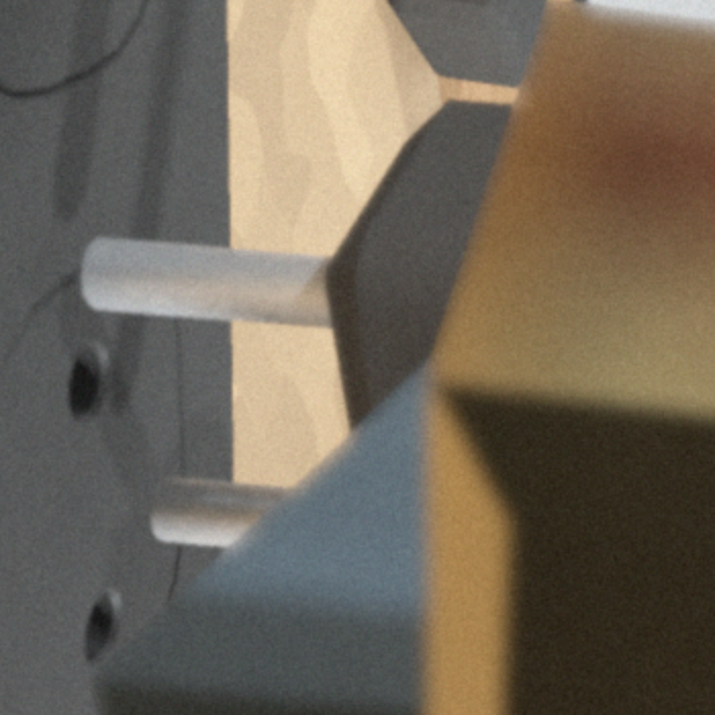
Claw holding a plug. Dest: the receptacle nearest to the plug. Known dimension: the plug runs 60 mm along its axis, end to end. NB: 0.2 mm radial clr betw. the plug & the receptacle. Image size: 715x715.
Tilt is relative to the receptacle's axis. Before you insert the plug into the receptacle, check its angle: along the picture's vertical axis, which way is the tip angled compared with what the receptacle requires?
Down
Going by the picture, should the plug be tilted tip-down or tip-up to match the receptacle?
tip-up
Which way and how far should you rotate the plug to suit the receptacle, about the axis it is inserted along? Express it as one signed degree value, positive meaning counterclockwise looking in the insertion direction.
-13.2°
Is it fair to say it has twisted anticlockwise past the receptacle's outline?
Yes
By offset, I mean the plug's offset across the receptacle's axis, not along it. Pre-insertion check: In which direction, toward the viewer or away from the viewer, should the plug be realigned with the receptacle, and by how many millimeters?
Away from the viewer, 5.4 mm
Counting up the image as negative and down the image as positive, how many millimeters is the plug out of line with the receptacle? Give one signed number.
-7.6 mm
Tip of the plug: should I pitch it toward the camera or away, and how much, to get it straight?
Toward, 3.8°
